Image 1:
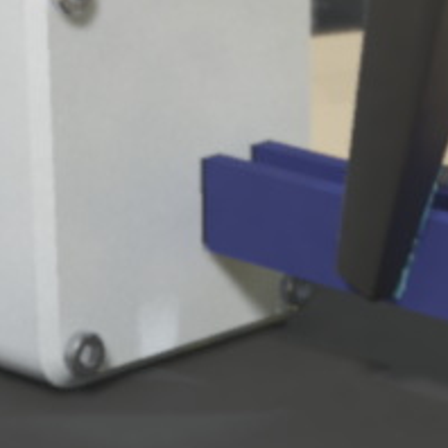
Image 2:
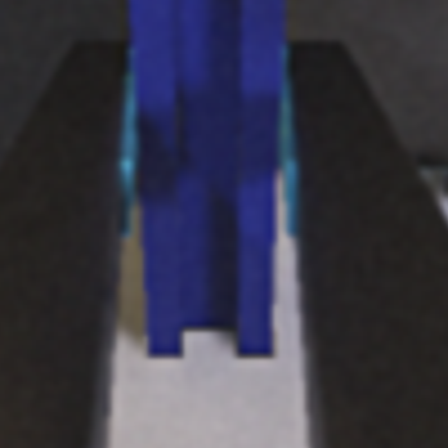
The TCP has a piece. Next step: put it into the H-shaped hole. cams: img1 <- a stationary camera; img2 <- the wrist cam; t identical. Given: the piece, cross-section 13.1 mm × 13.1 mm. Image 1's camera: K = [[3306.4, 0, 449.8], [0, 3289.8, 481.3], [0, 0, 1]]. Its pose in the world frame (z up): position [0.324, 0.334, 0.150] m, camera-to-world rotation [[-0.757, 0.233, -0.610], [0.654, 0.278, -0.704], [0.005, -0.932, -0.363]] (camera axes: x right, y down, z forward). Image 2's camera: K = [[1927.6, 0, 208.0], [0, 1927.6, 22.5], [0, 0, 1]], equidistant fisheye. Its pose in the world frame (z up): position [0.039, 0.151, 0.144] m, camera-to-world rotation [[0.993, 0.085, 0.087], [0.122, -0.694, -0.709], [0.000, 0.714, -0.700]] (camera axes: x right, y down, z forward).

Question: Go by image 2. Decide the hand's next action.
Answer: It's lined up and straight, so guide it straight in.
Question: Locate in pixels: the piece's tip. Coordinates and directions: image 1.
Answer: (237,194)
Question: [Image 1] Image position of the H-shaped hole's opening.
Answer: (236,196)
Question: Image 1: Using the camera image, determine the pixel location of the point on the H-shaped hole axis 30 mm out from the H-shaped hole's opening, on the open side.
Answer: (396,239)
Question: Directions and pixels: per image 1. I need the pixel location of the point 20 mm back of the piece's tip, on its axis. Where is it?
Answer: (343,223)
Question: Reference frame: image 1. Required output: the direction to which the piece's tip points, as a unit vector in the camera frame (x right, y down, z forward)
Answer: [-0.74, -0.25, 0.62]
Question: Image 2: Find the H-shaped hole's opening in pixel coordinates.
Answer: (210,306)
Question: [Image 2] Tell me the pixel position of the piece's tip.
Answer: (210,307)
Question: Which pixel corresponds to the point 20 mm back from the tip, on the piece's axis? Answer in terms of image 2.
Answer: (209,188)
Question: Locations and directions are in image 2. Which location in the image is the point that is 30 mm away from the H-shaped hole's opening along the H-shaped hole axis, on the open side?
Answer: (209,120)
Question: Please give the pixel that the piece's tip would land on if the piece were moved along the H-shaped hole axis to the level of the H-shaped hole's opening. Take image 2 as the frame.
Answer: (210,308)
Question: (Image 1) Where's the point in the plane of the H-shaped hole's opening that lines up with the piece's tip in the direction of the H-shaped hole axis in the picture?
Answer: (236,194)
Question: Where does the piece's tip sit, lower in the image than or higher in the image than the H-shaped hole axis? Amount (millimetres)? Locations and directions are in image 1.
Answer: 0.2 mm higher
